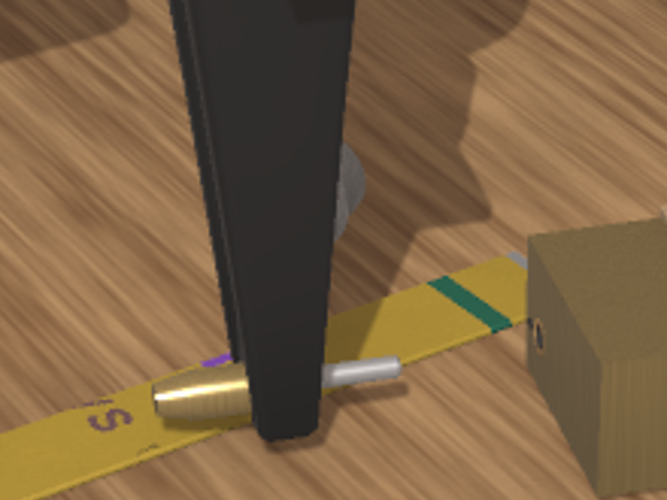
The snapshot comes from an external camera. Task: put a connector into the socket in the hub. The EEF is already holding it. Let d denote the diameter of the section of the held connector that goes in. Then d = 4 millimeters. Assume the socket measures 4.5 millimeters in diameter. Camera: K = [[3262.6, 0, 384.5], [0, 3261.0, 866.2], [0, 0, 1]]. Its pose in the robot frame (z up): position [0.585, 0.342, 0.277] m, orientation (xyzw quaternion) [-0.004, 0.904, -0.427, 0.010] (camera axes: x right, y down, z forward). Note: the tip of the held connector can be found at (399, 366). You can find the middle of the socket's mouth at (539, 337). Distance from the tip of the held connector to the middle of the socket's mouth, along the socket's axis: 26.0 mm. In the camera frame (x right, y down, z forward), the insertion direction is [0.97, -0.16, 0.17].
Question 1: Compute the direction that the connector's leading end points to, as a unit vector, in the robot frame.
[-0.97, -0.25, 0.00]
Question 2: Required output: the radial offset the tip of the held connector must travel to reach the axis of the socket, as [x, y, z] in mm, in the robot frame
[0.5, -1.9, 0.7]
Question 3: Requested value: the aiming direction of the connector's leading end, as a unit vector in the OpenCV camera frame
[0.97, -0.16, 0.17]
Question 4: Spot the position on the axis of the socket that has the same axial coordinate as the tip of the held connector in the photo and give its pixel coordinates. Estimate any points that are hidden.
(396, 356)
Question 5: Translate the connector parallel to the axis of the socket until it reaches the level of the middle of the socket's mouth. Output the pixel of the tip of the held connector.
(542, 346)
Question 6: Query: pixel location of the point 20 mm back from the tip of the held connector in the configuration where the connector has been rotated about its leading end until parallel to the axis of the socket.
(288, 381)
